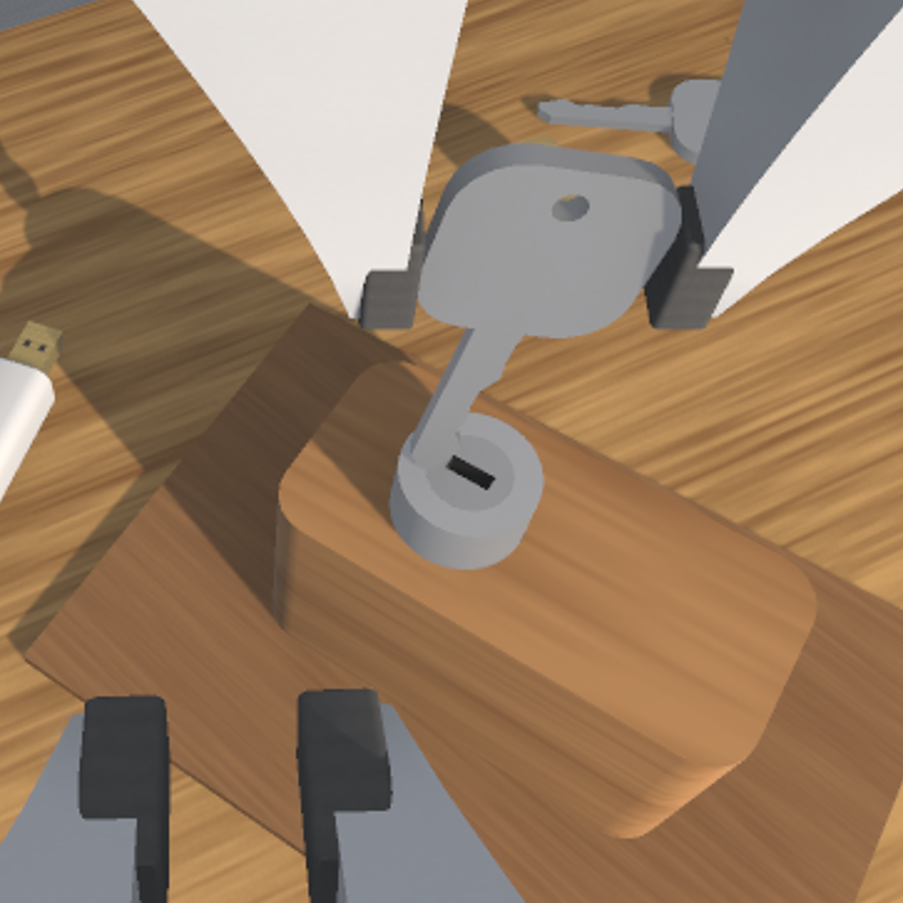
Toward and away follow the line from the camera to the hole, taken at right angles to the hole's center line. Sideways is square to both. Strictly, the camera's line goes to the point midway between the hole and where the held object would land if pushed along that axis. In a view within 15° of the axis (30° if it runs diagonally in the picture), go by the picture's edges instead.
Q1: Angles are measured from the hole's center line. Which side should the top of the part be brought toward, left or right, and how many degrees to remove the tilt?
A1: Left, 8°
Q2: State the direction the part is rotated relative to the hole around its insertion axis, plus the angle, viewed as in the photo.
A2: counterclockwise, 32°
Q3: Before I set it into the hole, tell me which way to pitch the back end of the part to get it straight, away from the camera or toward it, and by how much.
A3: Toward the camera by 7°
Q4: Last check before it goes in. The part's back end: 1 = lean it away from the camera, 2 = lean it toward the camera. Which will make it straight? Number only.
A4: 2
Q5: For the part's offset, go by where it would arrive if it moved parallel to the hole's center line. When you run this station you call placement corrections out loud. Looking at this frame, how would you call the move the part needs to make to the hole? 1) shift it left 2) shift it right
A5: 2
